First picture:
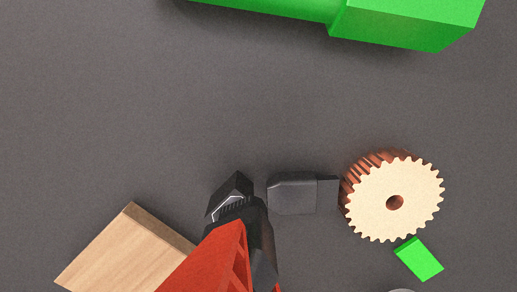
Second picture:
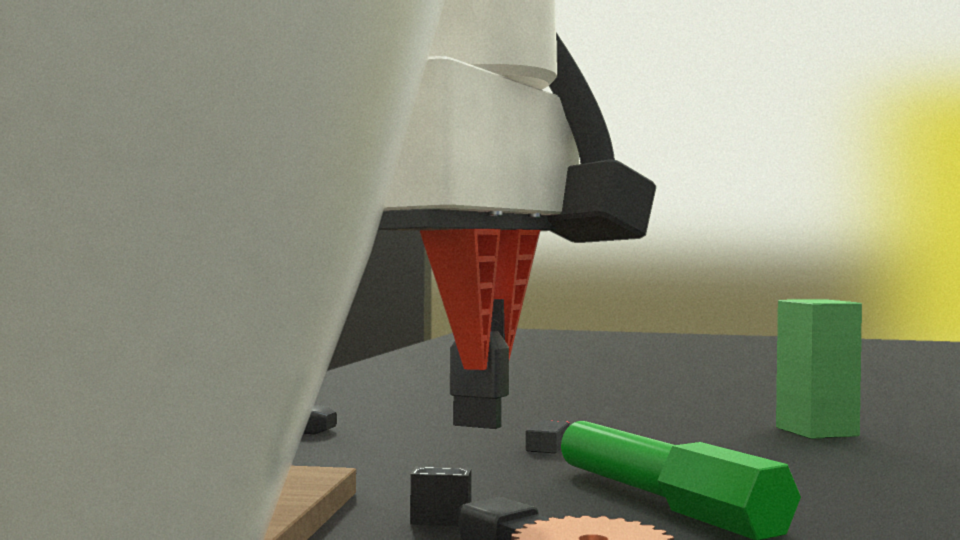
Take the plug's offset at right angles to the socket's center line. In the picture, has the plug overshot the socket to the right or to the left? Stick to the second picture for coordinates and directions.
It has overshot to the right.
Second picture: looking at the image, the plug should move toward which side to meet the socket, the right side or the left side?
the left side
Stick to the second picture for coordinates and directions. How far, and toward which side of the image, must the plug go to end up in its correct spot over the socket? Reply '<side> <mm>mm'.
left 13.6mm
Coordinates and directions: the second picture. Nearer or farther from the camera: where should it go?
nearer
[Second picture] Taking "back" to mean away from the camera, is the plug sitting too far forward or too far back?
too far back
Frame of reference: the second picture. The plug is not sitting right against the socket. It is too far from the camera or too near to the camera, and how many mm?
Too far from the camera, by 2.2 mm.
